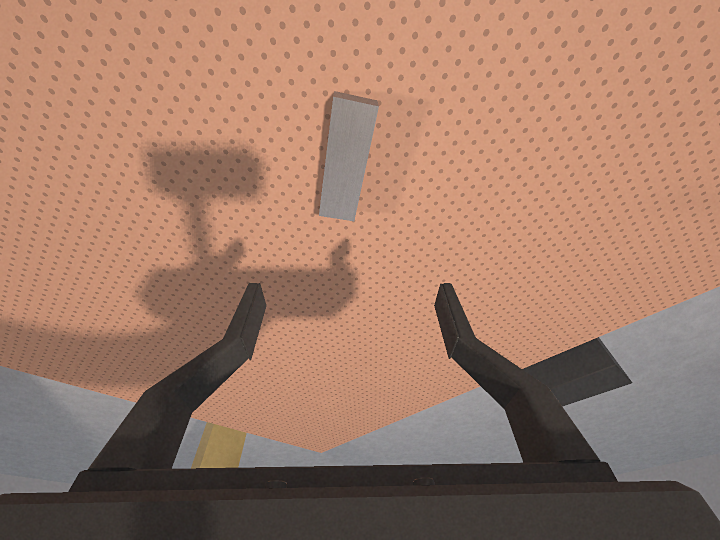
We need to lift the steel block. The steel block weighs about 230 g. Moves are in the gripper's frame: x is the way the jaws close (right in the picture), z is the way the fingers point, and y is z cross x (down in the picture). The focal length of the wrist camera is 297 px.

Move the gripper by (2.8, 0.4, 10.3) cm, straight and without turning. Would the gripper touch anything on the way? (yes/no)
yes

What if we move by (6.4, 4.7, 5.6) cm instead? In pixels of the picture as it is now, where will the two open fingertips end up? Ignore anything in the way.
(387, 282) and (497, 283)

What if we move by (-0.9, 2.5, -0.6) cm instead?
(251, 339) and (410, 339)

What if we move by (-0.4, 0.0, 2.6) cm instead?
(266, 257) and (417, 257)

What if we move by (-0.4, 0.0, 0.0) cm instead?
(253, 294) and (427, 294)

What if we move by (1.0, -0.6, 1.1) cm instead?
(288, 267) and (455, 268)

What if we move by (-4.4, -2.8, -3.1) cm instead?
(72, 305) and (332, 305)

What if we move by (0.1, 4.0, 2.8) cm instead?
(289, 306) and (416, 306)

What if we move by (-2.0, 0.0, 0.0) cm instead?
(217, 294) and (392, 294)
